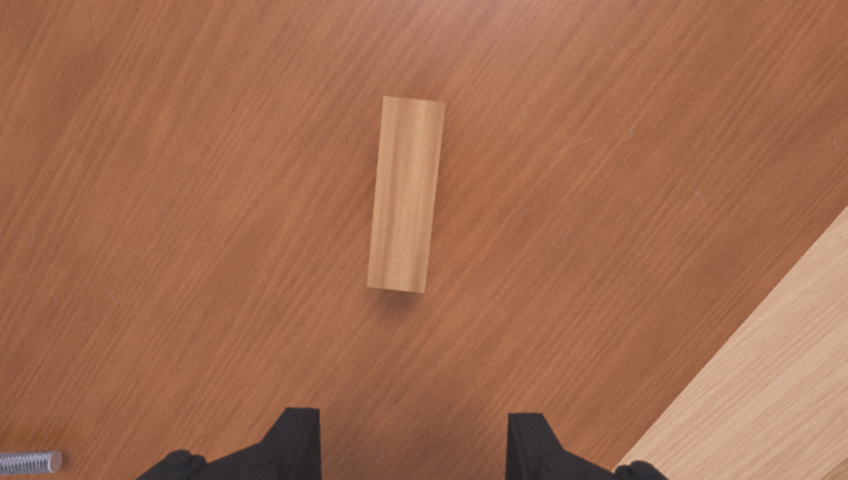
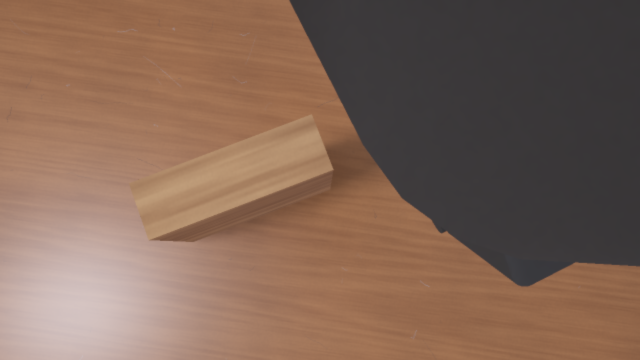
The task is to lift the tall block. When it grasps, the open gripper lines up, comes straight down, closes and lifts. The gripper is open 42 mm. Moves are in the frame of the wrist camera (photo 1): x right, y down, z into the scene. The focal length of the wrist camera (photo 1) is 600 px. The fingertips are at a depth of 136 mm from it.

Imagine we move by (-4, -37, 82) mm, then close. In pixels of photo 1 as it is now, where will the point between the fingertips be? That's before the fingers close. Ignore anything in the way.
(406, 271)

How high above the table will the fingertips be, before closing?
43 mm

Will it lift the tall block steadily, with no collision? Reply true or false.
true

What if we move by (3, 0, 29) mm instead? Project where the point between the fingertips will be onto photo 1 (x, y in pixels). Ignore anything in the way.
(424, 415)
